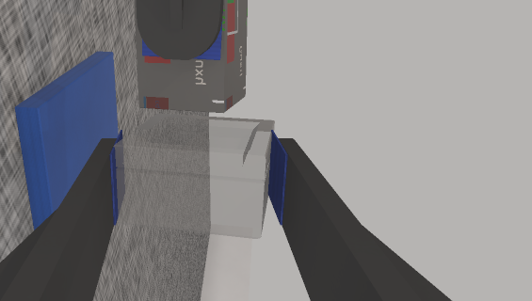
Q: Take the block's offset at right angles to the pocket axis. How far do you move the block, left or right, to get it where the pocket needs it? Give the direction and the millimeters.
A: 2.6 mm right
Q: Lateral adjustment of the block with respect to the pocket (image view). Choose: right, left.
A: Right
